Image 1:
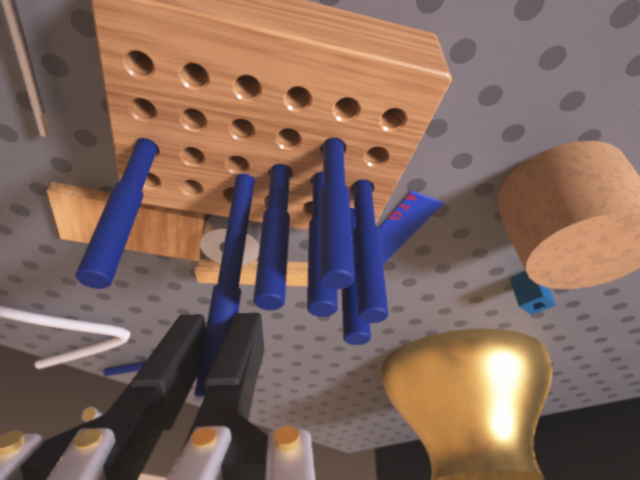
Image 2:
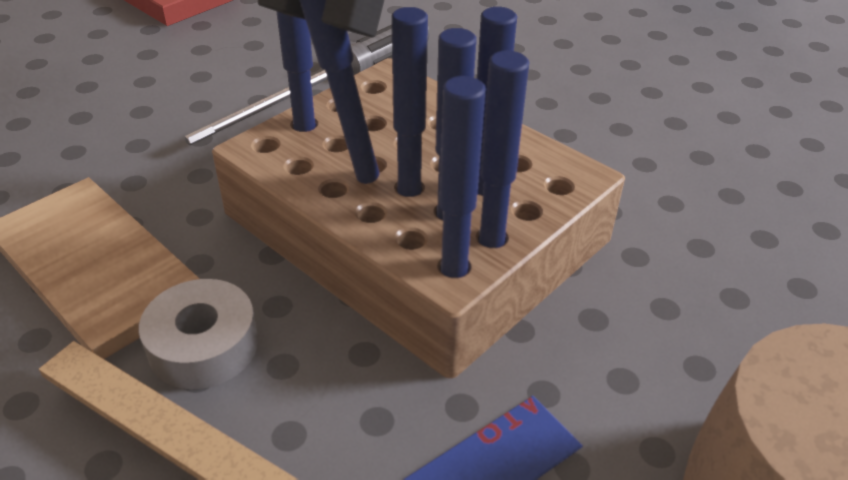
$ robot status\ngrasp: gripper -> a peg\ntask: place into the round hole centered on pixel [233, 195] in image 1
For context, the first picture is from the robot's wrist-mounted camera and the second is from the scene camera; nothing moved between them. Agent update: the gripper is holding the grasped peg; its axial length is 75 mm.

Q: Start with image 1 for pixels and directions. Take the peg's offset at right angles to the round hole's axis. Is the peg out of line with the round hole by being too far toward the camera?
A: Yes
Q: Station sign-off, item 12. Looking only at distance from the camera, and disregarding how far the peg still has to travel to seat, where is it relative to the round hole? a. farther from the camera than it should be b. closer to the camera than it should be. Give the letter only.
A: b
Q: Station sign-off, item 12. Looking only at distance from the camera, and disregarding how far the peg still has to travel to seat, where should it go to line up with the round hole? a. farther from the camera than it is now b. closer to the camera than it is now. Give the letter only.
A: a
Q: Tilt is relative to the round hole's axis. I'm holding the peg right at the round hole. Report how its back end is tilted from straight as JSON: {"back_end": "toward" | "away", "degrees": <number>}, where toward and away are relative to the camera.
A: {"back_end": "away", "degrees": 12}
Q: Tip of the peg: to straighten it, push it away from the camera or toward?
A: Away
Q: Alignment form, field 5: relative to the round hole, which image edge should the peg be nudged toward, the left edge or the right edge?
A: Left edge
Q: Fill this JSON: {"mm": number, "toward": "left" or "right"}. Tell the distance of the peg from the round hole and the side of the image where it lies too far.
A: {"mm": 3.2, "toward": "right"}
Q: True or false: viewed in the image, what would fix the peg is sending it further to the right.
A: False
